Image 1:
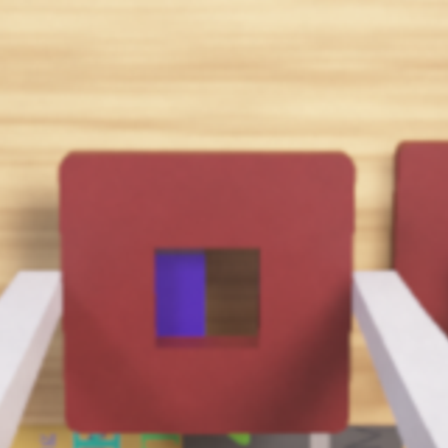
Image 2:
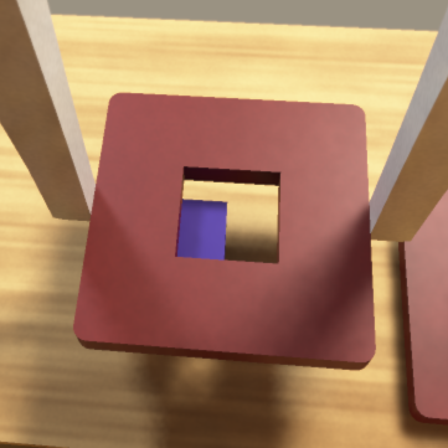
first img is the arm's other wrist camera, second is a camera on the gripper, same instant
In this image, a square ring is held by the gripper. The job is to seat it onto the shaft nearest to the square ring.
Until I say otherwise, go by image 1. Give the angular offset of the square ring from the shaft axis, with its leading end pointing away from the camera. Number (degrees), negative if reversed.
0
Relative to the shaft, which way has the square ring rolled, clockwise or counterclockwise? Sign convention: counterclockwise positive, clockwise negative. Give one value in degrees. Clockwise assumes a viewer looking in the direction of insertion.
0
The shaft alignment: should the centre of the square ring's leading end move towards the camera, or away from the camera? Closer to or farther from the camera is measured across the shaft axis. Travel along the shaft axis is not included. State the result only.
away
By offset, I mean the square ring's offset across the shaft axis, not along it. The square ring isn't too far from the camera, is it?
No, it isn't.
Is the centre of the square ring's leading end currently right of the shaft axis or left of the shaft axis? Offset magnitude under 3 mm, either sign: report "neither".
right
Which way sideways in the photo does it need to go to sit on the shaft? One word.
left
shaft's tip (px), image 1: (156, 299)
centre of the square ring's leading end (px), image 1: (207, 287)
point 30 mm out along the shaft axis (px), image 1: (145, 377)
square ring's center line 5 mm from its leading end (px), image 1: (207, 298)
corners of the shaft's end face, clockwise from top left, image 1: (108, 254), (204, 254), (204, 344), (110, 344)
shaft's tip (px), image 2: (179, 239)
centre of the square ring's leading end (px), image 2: (228, 226)
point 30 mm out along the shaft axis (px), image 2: (172, 150)
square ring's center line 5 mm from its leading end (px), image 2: (229, 213)
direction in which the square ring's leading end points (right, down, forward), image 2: [0.04, 0.50, 0.86]
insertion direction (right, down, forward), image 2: [0.04, 0.50, 0.86]
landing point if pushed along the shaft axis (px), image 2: (228, 229)
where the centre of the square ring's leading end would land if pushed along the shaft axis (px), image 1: (207, 284)
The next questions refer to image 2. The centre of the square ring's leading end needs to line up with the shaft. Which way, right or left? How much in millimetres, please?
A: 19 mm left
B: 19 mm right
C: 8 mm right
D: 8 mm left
D
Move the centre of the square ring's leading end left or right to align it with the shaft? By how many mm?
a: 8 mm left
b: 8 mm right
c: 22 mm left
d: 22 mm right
a
